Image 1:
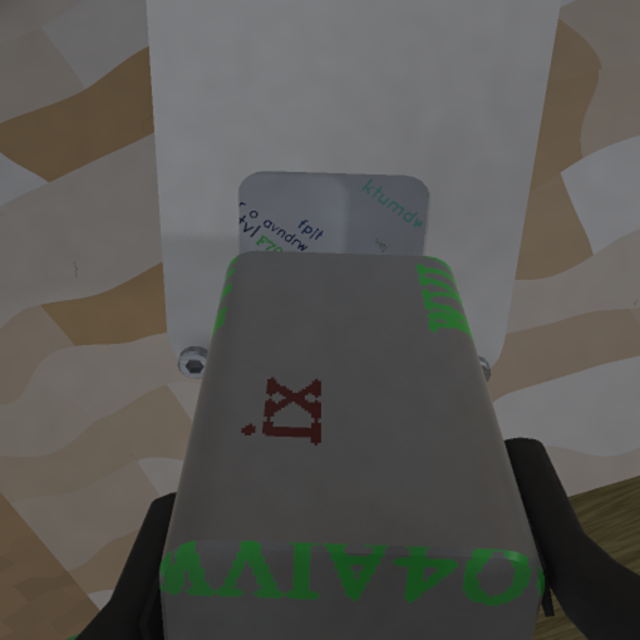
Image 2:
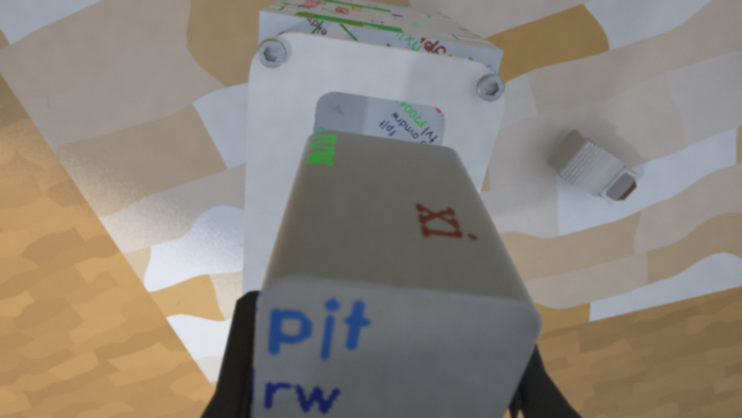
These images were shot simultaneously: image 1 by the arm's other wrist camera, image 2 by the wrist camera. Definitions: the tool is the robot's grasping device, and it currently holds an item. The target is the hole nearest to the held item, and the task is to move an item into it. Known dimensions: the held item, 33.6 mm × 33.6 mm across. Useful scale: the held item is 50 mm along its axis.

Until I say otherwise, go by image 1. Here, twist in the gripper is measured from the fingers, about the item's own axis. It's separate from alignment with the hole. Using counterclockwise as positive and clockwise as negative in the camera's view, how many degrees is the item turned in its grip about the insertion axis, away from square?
-14°
